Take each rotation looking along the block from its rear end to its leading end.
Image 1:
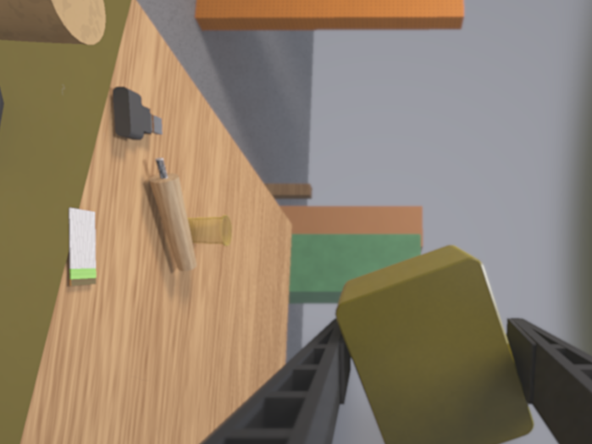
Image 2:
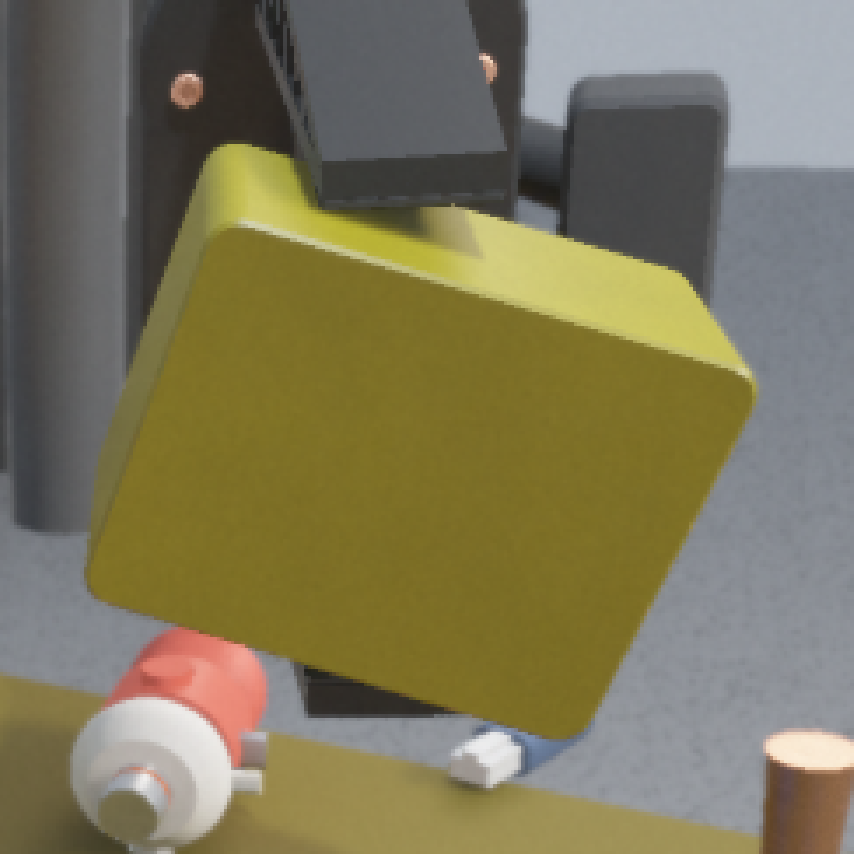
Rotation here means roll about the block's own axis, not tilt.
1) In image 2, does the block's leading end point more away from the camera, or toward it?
Toward
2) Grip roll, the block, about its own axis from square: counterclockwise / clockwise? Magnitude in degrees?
19.6° counterclockwise
